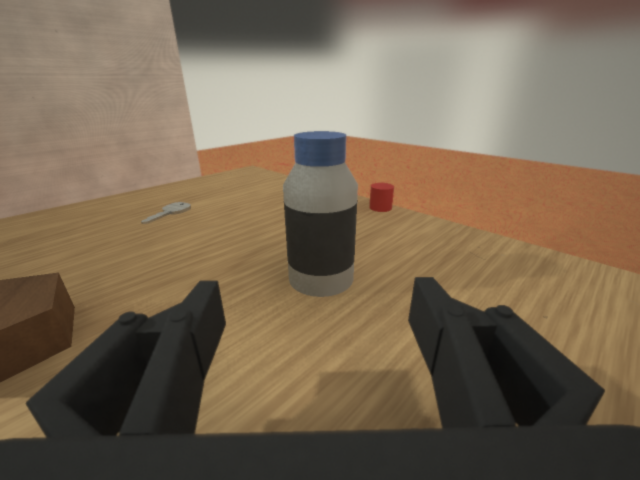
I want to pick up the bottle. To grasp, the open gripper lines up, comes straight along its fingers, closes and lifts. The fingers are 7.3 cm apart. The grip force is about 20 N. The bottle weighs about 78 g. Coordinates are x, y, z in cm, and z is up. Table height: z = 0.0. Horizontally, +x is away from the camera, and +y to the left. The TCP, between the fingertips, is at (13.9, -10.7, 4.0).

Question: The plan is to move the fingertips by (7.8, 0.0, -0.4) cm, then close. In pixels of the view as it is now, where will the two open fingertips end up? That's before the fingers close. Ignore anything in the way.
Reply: (259, 228) and (378, 226)

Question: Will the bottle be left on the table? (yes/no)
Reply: no

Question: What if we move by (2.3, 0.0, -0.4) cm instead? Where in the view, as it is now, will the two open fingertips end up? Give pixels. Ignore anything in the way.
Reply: (237, 279) and (397, 277)

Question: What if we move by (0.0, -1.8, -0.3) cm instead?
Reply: (268, 308) and (455, 305)

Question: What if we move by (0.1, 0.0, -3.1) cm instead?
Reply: (233, 358) and (401, 355)

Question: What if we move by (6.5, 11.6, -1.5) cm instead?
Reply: (61, 254) and (184, 252)
